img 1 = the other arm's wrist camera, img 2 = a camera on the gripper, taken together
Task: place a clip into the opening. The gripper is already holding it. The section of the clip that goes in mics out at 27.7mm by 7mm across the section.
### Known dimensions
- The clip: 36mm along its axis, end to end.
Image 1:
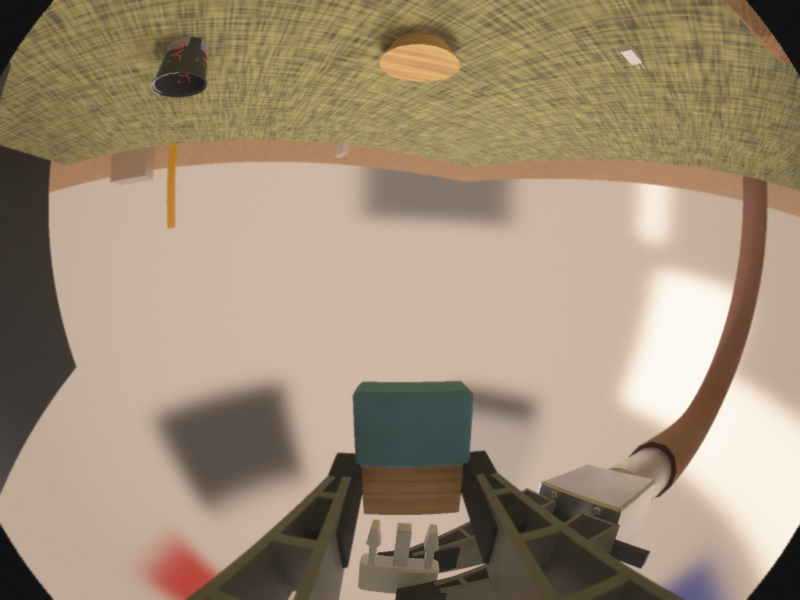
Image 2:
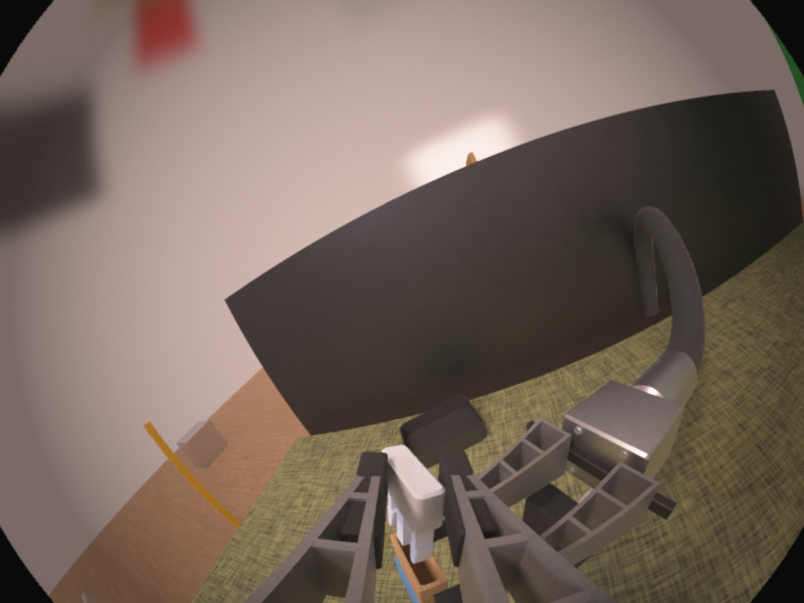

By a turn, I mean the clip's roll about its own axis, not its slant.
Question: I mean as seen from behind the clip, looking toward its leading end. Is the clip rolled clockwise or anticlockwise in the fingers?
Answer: Anticlockwise

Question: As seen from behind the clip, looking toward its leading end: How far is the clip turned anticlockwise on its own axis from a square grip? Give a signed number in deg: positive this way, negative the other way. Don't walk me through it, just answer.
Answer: 22

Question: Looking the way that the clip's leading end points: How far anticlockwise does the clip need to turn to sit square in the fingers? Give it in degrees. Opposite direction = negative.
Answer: -22

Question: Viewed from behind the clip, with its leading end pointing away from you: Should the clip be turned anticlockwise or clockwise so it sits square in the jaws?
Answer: Clockwise
